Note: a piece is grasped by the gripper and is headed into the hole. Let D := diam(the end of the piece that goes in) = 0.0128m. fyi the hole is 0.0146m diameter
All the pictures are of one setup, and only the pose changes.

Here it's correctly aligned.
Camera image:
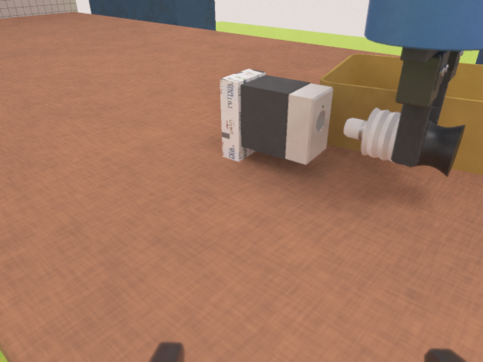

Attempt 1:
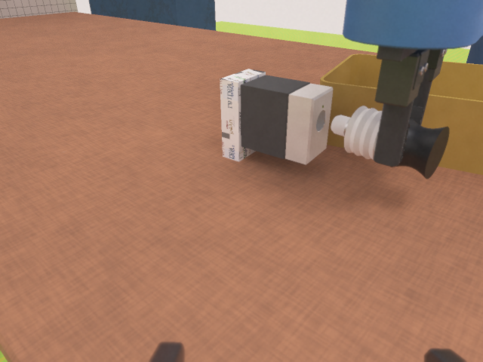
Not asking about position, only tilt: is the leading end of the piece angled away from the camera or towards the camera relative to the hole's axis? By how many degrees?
away, 7 deg

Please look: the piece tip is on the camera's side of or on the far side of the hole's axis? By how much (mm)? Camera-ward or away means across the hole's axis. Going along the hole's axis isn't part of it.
camera's side, 2.5 mm

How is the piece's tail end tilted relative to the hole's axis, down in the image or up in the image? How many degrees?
down, 3 deg

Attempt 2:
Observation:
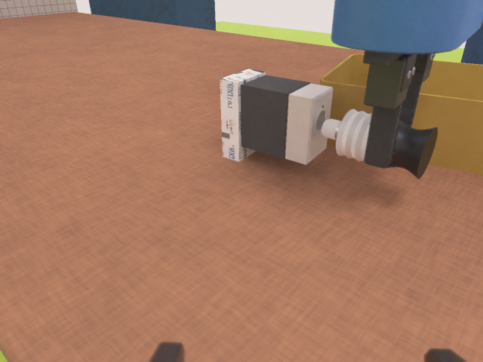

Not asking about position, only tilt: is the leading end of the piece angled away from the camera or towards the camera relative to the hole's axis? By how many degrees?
away, 3 deg

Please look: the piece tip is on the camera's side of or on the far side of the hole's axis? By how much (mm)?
camera's side, 4.2 mm

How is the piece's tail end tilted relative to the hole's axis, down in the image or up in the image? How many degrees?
down, 1 deg

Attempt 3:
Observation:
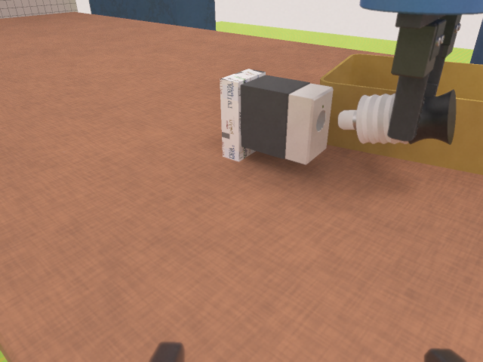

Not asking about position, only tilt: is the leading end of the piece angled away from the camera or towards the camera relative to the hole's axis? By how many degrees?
away, 4 deg

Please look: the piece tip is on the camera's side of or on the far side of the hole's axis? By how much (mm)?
far side, 1.3 mm

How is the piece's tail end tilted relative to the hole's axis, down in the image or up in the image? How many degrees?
up, 13 deg

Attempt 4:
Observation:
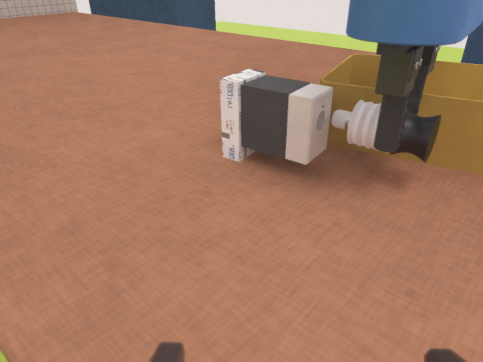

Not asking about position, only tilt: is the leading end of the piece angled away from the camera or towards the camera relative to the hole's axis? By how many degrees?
0 deg

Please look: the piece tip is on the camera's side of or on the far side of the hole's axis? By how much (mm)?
far side, 15.7 mm

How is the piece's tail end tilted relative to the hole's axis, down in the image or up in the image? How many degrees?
0 deg
